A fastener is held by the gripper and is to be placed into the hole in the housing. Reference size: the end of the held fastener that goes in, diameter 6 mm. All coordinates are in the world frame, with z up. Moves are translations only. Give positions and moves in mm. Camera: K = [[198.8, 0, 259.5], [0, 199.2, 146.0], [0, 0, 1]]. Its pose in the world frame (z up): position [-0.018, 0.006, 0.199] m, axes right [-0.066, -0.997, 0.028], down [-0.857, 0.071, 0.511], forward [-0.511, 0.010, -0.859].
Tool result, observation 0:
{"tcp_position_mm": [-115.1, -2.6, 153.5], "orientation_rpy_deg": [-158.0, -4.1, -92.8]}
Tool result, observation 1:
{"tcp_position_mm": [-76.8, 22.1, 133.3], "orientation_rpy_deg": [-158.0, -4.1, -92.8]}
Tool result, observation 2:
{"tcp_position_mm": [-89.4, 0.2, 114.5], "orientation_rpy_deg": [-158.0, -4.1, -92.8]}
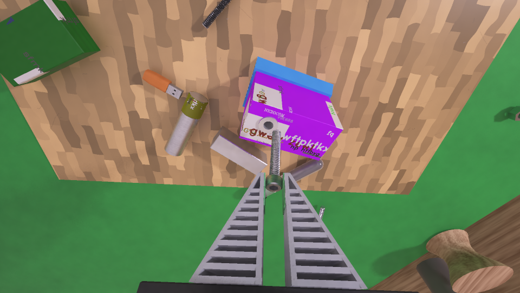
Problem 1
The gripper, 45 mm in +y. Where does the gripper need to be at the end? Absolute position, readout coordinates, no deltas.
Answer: [-89.4, 45.2, 114.5]
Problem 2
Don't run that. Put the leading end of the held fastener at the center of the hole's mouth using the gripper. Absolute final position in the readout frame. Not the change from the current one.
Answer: [-88.6, 5.1, 104.4]
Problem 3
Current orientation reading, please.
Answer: [-158.0, -4.1, -92.8]
